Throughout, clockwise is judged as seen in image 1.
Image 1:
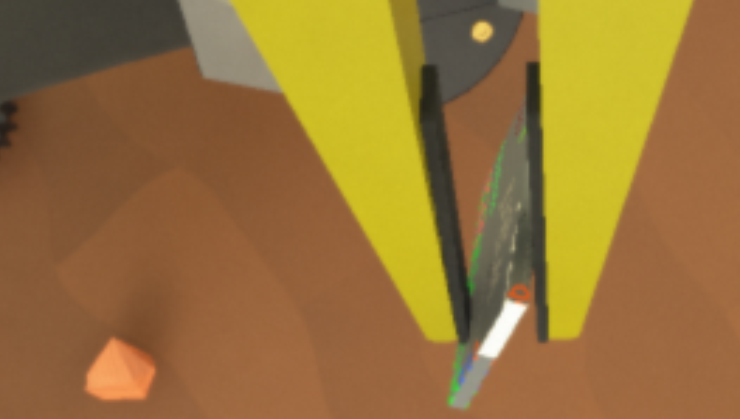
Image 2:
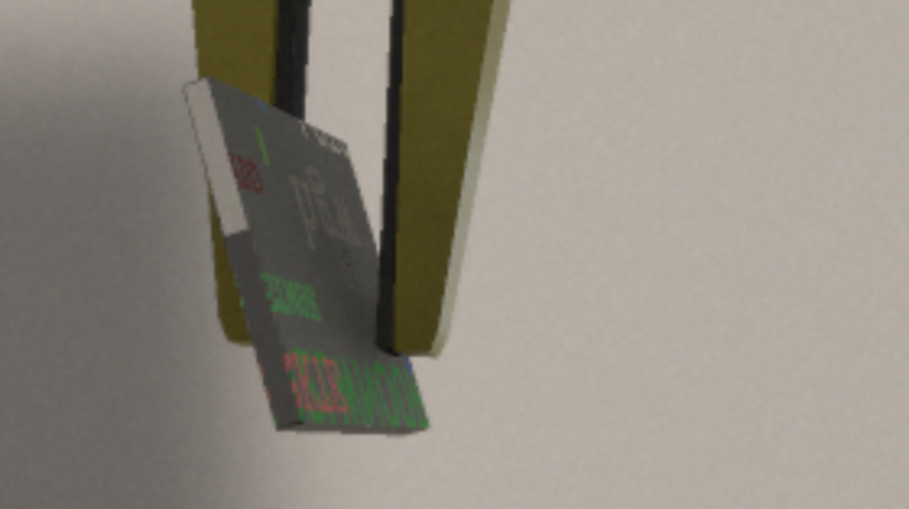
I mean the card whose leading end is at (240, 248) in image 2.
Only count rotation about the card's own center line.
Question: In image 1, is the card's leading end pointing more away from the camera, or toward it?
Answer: away
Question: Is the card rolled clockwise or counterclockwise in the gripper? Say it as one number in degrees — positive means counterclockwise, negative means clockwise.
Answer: -19.1
